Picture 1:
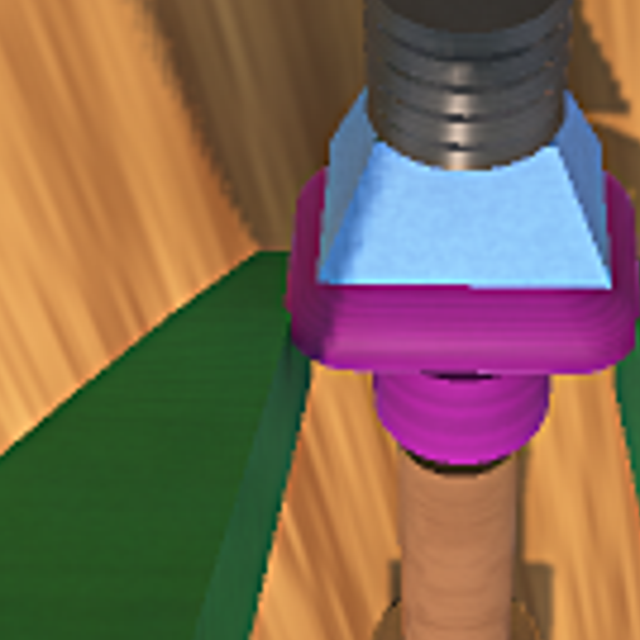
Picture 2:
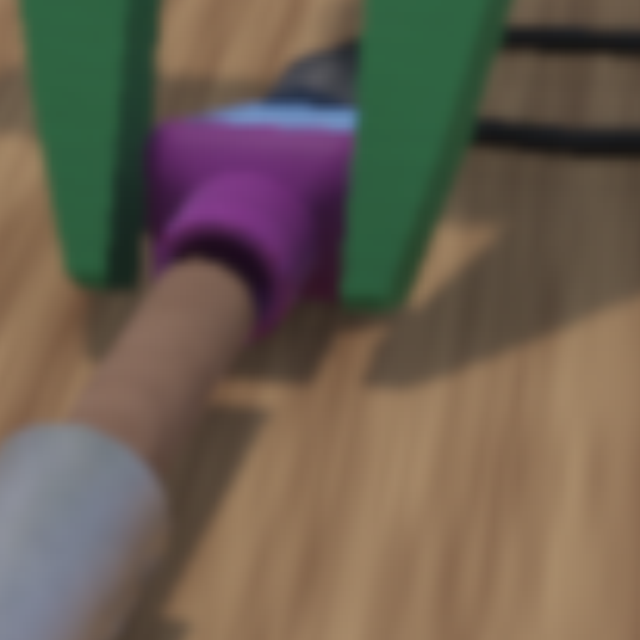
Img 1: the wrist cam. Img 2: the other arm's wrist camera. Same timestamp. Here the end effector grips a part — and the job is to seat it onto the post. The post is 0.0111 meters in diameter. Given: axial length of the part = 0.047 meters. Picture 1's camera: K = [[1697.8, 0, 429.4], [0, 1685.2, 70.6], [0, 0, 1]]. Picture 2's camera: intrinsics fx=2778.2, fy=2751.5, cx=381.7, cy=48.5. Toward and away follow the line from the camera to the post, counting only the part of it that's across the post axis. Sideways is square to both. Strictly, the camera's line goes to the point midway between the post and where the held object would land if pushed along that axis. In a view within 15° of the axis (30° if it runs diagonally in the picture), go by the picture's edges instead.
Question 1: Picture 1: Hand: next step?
It's lined up and straight, so guide it straight on.

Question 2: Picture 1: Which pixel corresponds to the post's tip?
[458, 426]

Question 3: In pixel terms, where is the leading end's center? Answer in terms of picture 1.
[461, 394]

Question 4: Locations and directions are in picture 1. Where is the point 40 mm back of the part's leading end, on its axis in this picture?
[467, 45]

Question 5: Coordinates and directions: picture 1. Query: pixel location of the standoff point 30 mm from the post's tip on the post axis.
[461, 189]

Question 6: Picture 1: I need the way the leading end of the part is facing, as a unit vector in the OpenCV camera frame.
[0.00, 0.76, 0.65]

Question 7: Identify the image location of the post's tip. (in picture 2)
[203, 308]

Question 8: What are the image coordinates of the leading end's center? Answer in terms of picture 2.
[219, 283]

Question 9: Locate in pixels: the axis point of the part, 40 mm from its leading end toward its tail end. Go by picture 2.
[321, 124]

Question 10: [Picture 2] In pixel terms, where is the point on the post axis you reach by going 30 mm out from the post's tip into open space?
[283, 183]

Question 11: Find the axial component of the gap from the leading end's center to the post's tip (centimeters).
0.50 cm

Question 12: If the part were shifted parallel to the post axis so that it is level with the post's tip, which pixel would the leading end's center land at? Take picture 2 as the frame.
[205, 306]

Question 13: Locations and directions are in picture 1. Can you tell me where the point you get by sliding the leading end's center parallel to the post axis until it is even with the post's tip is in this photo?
[461, 429]

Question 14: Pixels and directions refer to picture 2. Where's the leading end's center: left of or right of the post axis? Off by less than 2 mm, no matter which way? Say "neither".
neither
